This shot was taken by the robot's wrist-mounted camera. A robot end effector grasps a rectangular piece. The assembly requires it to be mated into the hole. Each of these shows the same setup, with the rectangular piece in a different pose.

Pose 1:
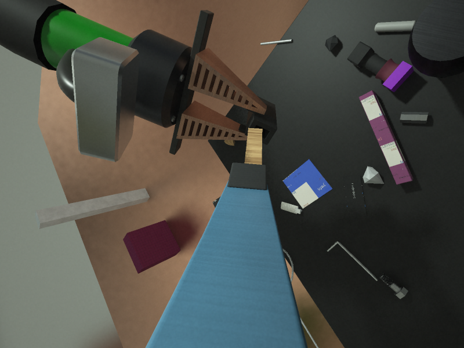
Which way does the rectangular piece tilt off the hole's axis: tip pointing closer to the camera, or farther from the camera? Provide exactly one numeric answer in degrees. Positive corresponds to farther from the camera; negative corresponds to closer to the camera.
-3

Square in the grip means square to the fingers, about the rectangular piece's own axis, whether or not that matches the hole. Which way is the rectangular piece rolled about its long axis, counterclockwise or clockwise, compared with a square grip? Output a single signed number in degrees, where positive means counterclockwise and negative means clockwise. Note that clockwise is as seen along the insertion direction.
0

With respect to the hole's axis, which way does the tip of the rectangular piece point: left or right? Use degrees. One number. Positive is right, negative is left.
0

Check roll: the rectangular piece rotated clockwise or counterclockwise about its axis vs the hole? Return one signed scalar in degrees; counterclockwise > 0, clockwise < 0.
23
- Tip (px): [255, 132]
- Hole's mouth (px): [260, 132]

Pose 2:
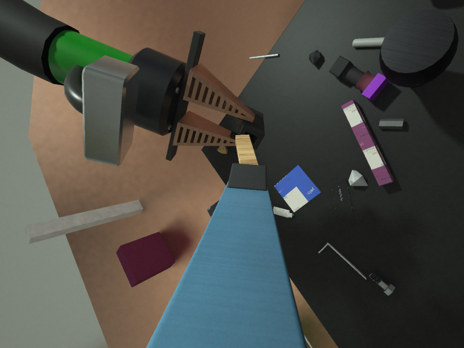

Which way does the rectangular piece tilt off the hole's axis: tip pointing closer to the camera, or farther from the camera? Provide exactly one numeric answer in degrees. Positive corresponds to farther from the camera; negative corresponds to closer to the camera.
1

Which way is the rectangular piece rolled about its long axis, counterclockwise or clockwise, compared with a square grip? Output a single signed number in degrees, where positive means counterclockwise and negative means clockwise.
1

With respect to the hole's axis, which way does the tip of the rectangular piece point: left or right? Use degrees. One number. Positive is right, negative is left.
-9

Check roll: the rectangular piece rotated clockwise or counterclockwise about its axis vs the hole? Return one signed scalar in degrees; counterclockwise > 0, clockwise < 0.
24
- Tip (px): [242, 138]
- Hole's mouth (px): [250, 138]

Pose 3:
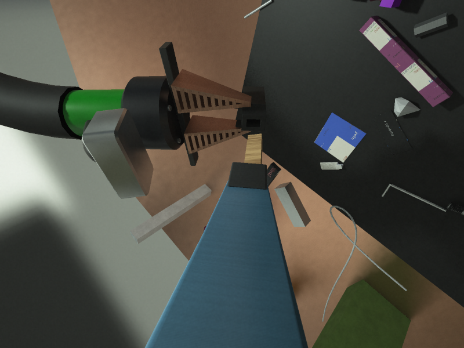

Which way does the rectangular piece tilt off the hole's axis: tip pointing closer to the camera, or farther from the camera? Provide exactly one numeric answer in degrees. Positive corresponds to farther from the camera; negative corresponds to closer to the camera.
11

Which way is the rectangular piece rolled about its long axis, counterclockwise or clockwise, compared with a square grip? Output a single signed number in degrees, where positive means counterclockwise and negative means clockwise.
11

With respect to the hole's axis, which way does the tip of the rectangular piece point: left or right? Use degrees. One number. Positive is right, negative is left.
3

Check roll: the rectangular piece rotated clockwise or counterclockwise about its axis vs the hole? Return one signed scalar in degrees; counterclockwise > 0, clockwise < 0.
11
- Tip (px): [255, 138]
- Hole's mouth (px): [253, 123]

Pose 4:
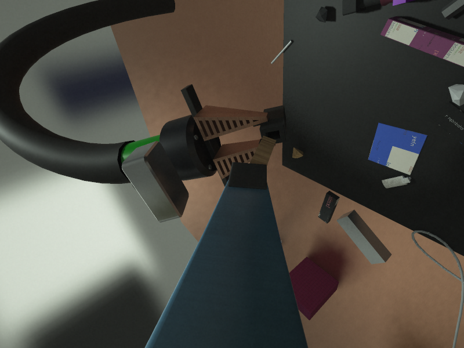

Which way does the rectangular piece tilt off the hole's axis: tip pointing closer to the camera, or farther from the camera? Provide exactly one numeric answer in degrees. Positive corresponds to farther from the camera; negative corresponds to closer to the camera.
1

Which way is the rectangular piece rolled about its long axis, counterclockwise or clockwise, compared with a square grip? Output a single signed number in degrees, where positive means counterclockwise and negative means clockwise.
-13

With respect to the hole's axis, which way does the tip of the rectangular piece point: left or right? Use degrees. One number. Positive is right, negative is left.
7

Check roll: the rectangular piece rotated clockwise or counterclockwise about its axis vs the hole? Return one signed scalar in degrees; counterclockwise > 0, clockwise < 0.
-30
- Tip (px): [268, 141]
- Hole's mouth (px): [272, 135]

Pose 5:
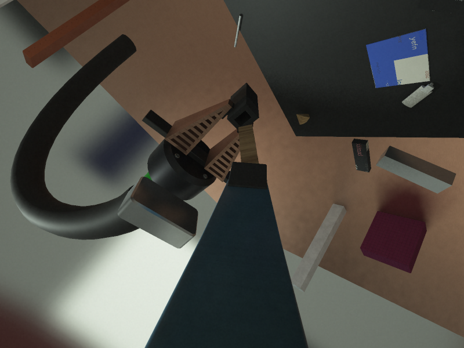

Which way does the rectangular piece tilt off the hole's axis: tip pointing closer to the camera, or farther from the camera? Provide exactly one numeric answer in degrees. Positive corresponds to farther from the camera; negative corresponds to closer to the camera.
-4

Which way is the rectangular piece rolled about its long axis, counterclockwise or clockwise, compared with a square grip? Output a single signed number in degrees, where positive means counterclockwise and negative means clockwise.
14

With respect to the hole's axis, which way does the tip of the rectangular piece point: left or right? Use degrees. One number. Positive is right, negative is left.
-4

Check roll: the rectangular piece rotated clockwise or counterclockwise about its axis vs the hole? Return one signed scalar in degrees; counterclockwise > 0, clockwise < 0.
-29
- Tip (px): [245, 129]
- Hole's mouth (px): [242, 118]

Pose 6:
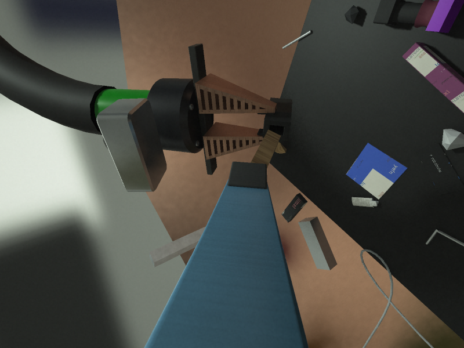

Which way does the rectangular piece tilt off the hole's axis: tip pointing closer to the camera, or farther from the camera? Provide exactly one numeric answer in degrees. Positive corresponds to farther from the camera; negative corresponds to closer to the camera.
-2

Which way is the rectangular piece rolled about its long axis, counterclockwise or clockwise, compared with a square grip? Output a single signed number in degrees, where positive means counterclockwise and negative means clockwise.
-19

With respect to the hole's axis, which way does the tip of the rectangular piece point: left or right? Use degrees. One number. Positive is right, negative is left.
7

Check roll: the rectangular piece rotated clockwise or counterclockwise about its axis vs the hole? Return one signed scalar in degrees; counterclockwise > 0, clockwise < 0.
-19
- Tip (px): [272, 135]
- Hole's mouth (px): [276, 130]
